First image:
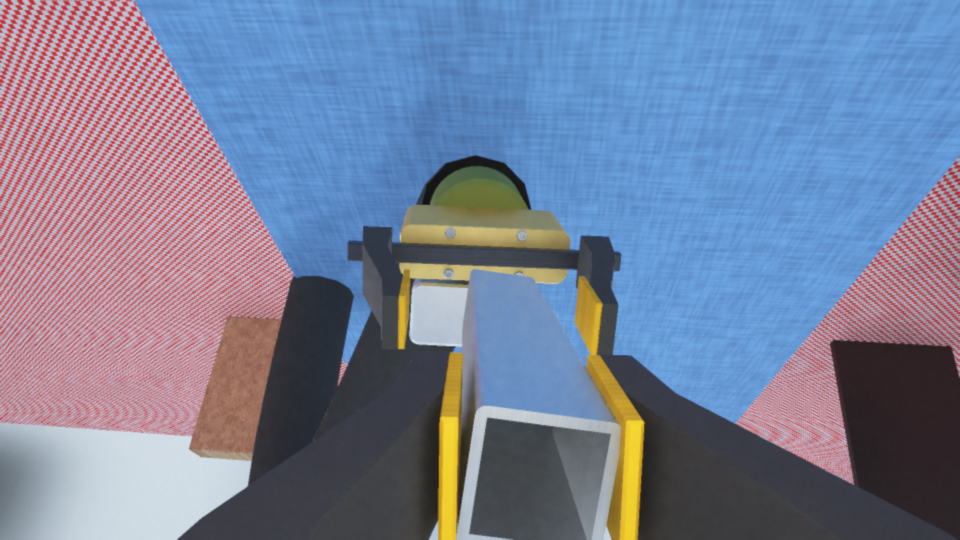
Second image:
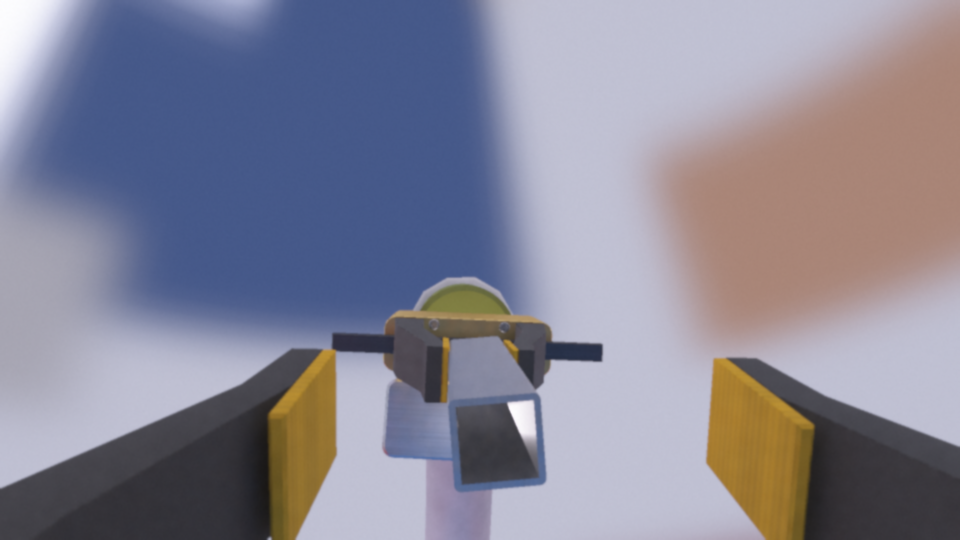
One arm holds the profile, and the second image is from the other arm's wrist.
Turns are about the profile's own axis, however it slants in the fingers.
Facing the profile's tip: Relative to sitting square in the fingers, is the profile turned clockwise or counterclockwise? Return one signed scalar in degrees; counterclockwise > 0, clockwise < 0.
7.0
